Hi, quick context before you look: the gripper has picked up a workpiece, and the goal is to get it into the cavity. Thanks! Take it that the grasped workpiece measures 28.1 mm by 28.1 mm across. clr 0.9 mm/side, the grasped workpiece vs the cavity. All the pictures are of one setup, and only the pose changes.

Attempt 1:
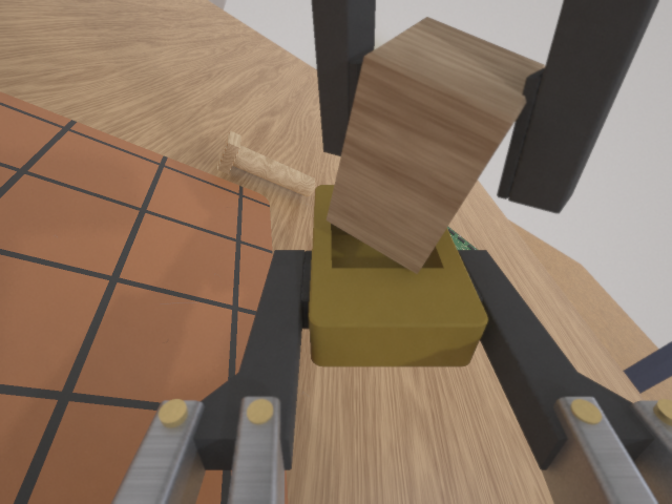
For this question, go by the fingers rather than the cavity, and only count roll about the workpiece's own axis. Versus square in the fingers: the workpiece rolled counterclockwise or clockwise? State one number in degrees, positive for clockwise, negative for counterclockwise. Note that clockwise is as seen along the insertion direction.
-8

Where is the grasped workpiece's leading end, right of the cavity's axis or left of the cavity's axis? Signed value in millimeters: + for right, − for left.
2.6

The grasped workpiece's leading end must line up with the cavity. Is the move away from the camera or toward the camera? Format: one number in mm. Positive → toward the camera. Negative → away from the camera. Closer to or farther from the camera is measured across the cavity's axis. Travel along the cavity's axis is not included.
0.6

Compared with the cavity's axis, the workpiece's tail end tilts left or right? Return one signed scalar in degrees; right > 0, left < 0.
12

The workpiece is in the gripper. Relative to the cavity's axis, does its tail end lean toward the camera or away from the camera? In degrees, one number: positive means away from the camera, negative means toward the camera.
-12

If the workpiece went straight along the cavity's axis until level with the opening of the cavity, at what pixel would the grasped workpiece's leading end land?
(390, 235)

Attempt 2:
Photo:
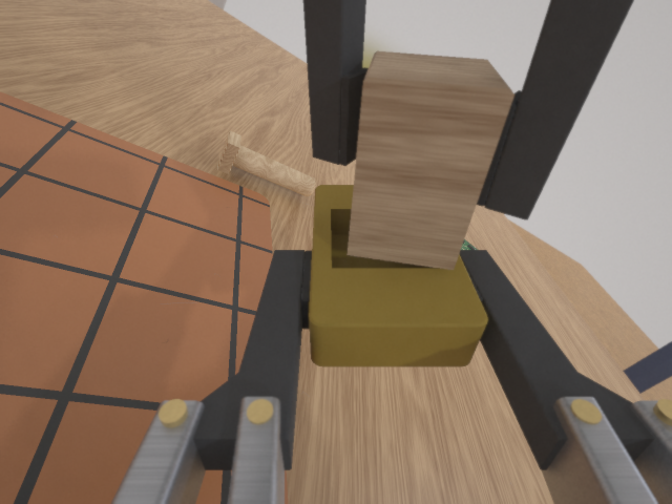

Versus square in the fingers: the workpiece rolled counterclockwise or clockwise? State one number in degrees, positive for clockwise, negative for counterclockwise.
-24

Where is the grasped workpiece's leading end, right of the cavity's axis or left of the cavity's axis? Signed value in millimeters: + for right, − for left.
5.4

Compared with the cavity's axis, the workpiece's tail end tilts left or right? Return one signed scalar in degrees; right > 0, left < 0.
2

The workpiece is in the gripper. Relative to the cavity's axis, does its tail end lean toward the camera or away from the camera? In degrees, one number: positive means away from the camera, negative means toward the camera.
0

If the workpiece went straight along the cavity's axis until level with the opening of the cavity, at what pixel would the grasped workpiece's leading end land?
(399, 235)

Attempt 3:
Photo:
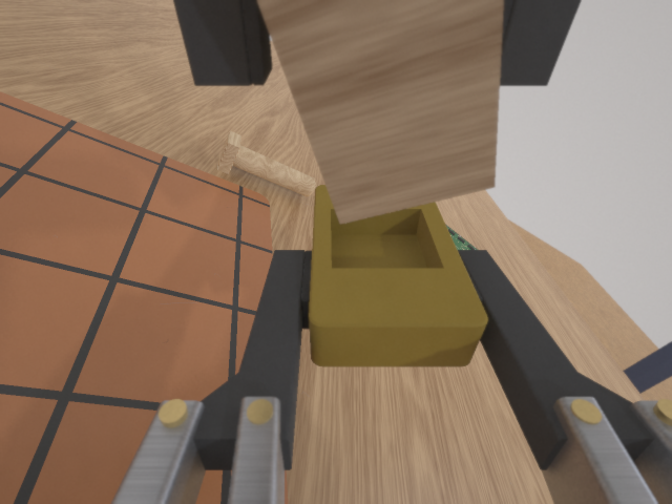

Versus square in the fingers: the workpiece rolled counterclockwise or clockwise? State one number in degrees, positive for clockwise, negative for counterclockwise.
-1

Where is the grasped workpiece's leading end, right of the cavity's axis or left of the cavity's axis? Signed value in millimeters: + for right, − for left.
2.9

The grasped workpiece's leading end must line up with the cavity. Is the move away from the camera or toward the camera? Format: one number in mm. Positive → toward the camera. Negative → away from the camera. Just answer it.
-16.3

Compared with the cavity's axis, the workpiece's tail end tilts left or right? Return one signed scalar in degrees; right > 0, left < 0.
-15

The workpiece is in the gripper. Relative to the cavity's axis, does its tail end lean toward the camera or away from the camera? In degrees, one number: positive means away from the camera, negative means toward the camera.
-11

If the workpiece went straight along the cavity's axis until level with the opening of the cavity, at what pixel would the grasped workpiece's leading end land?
(387, 272)

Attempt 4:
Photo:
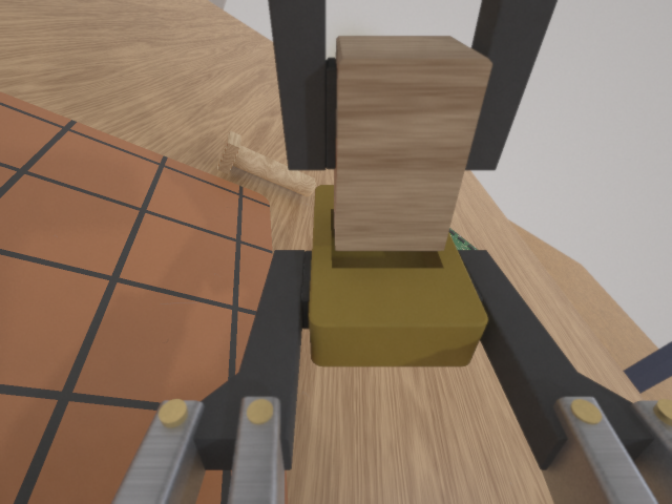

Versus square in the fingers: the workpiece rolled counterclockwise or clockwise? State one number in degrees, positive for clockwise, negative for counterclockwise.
0

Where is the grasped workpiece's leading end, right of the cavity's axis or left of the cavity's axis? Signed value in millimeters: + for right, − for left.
0.0

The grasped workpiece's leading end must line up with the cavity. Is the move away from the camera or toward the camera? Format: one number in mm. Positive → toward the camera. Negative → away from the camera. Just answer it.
0.0

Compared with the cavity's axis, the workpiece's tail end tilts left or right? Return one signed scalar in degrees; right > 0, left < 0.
0

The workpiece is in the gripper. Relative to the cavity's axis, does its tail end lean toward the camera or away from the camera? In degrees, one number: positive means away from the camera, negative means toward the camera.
0

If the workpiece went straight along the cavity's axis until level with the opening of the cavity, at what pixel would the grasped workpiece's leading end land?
(381, 235)

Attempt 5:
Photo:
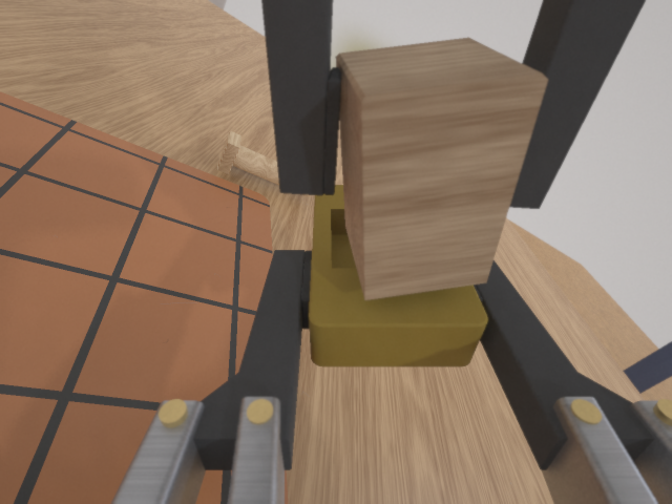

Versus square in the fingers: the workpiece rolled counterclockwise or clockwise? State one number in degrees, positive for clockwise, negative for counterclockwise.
-10

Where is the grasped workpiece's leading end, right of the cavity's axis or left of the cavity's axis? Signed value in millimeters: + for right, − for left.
8.0

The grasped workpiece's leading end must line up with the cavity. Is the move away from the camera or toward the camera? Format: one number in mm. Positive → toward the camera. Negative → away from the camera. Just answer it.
-13.6

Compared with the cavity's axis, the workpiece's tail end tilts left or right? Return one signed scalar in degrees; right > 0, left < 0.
-4

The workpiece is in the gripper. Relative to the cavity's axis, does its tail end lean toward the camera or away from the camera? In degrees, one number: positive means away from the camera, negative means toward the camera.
-4

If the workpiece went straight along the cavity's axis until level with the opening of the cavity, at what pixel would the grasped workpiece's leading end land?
(405, 268)

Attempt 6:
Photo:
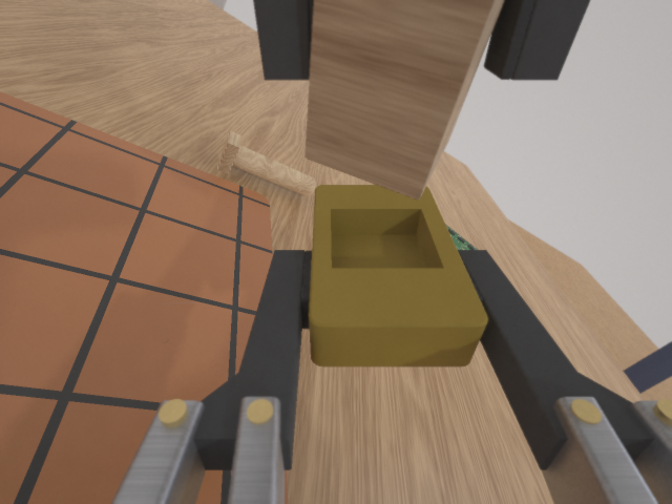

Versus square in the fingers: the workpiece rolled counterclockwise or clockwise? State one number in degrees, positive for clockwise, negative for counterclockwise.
26

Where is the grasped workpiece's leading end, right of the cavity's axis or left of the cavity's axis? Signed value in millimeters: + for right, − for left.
-2.6

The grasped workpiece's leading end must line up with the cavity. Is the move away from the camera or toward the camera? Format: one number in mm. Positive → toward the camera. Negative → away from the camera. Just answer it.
-1.2

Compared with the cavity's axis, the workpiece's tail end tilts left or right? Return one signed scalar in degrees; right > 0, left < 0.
7

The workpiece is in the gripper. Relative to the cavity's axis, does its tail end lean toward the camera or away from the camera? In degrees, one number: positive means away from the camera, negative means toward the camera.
-9

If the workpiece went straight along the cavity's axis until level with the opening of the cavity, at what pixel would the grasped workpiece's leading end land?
(372, 236)

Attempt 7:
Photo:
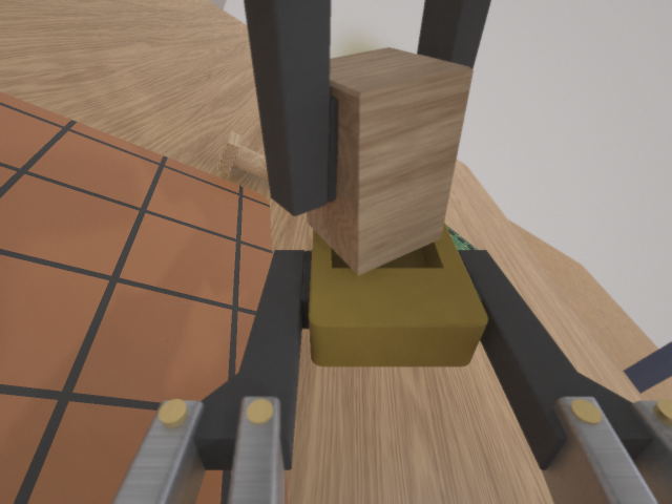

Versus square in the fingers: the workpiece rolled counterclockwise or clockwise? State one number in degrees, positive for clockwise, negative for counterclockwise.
7

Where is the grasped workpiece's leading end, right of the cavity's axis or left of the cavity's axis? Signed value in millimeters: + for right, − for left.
-3.0

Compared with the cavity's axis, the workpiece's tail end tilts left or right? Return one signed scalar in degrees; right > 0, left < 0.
-3

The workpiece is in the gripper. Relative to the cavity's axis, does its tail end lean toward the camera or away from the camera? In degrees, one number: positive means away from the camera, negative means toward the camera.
-2

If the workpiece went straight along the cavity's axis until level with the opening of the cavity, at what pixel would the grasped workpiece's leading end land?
(371, 234)
